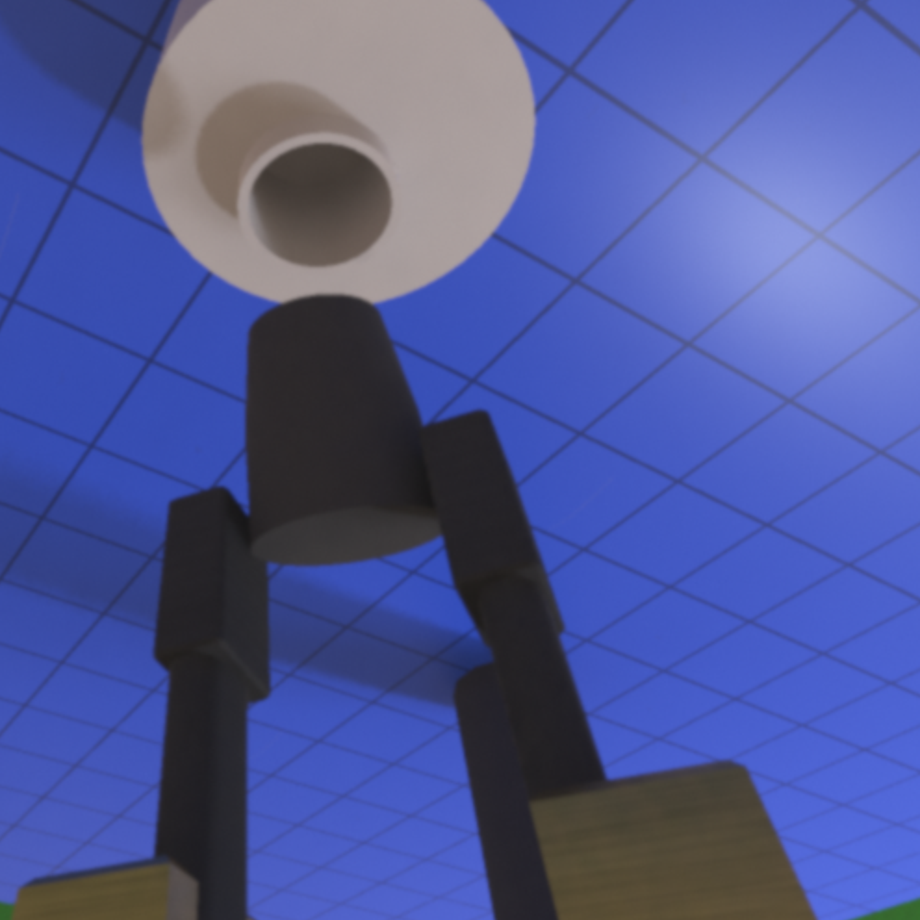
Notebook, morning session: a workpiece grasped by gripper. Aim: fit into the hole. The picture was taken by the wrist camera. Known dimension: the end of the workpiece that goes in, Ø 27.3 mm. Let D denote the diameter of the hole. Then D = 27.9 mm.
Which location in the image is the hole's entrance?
x=319, y=208

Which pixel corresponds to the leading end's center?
x=314, y=330

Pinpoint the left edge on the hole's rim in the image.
x=248, y=215

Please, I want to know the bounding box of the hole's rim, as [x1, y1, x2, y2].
[248, 142, 392, 267]

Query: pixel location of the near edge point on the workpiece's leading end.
x=313, y=294

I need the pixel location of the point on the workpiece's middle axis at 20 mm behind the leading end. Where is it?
x=334, y=443

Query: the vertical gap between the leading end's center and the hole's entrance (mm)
29

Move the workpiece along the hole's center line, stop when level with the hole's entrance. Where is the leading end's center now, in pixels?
x=307, y=238

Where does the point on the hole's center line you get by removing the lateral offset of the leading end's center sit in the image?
x=329, y=297

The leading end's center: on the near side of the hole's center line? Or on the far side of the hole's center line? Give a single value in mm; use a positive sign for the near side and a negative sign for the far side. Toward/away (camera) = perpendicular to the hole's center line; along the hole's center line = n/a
-7

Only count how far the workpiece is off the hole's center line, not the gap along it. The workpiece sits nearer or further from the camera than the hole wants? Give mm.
Further, 7 mm.

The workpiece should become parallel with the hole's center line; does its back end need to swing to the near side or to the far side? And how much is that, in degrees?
21 degrees to the near side

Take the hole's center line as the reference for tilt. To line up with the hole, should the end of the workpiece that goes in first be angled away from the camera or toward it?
away

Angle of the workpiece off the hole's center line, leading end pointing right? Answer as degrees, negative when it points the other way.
-5

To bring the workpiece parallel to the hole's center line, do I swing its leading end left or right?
Right
